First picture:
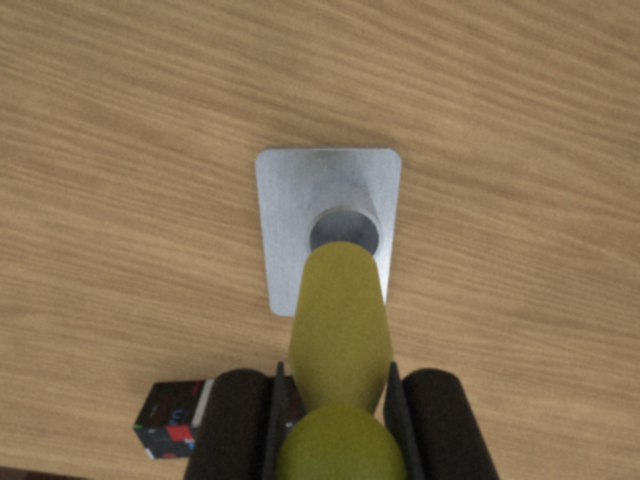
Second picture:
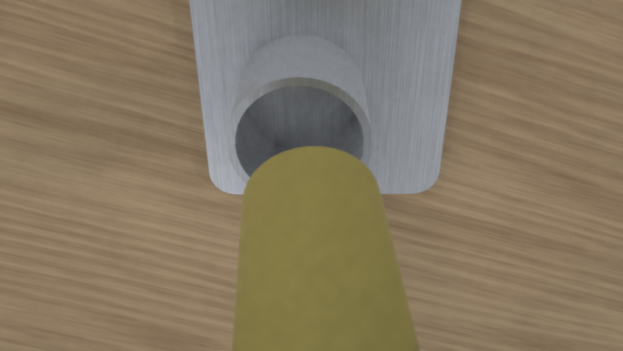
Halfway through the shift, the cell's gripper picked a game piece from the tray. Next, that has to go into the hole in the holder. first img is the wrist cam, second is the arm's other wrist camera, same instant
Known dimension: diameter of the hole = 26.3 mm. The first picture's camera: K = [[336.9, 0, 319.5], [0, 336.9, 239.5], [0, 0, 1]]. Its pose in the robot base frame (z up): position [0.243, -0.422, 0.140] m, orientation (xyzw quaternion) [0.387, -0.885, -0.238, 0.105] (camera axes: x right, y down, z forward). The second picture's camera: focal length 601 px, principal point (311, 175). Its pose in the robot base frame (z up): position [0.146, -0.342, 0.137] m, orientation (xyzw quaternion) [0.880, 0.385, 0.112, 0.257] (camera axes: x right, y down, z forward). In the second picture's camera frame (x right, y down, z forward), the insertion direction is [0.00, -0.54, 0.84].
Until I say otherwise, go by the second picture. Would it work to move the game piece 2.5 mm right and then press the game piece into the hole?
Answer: Not yet. That move goes the wrong way. Tilt the game piece's rear end 3 degrees left and 2 degrees to the near side, pivoting on its leading end. Shift the game piece 2.5 mm left. Then push it straight in.
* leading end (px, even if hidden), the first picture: (340, 273)
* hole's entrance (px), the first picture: (344, 241)
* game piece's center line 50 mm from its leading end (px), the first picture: (340, 418)
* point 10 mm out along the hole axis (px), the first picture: (345, 256)
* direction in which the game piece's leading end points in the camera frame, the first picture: [0.05, -0.47, 0.88]
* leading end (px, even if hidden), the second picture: (311, 203)
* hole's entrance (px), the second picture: (299, 145)
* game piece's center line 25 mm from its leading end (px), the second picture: (321, 311)
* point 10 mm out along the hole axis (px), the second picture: (298, 171)
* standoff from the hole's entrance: 20.5 mm
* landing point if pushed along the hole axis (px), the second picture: (311, 145)
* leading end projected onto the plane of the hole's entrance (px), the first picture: (337, 241)

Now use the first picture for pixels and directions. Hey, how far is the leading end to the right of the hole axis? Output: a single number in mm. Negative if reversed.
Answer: -2.5
